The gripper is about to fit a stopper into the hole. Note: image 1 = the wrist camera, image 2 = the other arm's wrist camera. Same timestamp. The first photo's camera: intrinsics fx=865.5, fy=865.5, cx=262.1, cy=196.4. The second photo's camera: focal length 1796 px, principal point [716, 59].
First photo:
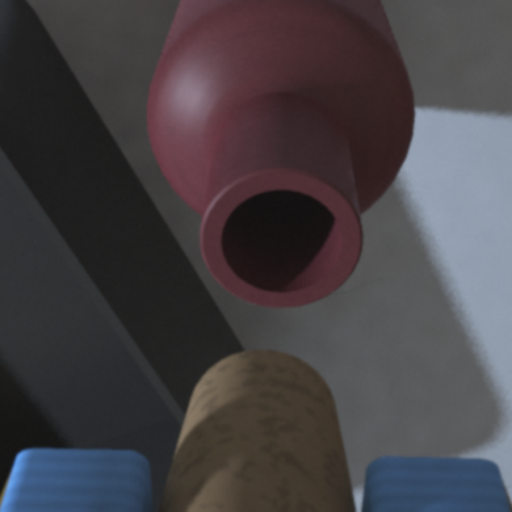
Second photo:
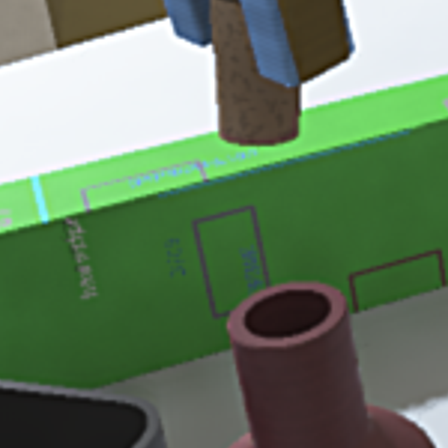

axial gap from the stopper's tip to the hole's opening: 37 mm
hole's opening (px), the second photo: [287, 313]
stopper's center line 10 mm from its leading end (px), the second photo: [258, 80]
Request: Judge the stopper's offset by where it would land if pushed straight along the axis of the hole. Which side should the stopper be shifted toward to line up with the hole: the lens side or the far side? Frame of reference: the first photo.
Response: the far side
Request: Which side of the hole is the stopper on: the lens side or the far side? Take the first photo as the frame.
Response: the lens side
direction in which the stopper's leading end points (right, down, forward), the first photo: [0.02, -0.28, 0.96]
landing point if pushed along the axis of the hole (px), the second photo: [292, 303]
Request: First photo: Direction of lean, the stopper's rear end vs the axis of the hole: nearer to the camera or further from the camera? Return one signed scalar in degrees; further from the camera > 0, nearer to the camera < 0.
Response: -12
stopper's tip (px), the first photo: [262, 416]
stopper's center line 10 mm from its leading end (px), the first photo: [260, 477]
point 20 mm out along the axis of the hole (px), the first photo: [281, 332]
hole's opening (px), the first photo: [281, 242]
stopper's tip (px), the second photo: [259, 133]
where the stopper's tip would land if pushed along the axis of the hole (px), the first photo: [267, 226]
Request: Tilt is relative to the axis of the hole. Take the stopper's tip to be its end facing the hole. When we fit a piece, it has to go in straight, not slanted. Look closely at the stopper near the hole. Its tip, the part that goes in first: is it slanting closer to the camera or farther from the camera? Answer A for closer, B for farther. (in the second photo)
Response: A
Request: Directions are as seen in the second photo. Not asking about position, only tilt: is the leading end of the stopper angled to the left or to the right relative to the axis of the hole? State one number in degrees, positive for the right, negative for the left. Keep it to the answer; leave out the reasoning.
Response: -10
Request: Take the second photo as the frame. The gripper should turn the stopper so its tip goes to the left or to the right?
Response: So the tip goes to the right.
